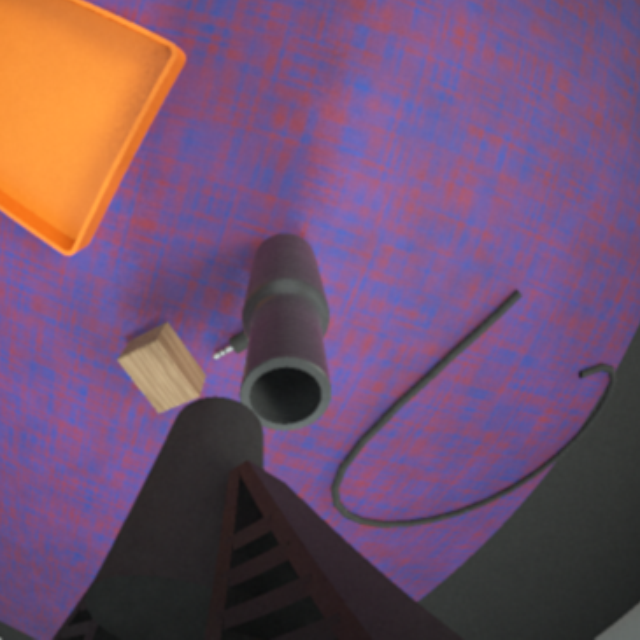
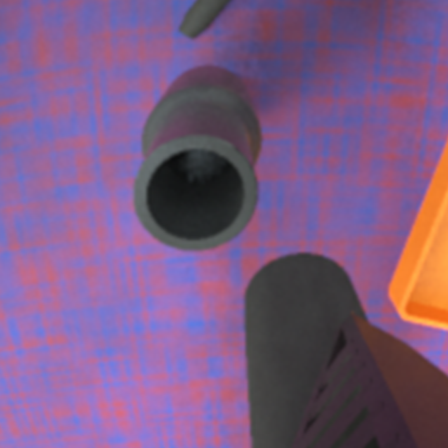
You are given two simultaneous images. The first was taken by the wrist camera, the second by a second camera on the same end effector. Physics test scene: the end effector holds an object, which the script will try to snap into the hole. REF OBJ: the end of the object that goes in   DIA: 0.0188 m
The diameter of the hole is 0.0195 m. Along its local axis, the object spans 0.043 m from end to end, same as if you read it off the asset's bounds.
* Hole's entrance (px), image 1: (285, 397)
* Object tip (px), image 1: (217, 434)
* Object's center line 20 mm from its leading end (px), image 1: (202, 503)
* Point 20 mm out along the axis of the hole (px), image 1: (284, 446)
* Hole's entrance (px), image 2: (195, 195)
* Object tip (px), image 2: (299, 299)
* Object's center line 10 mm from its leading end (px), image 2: (308, 339)
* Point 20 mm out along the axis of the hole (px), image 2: (191, 231)
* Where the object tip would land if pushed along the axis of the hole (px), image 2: (279, 227)
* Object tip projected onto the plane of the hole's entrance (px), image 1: (236, 355)
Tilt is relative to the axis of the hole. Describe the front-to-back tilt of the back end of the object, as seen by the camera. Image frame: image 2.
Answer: Leaning away from the camera
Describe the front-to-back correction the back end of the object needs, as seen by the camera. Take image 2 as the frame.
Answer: Leaning toward the camera
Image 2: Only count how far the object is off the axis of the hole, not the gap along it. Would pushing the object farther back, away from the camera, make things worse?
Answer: Yes
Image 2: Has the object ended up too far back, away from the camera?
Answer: Yes
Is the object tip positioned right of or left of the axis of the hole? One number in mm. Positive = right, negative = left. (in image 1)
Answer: -14.0
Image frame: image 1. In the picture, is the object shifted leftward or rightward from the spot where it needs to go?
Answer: It's shifted leftward.
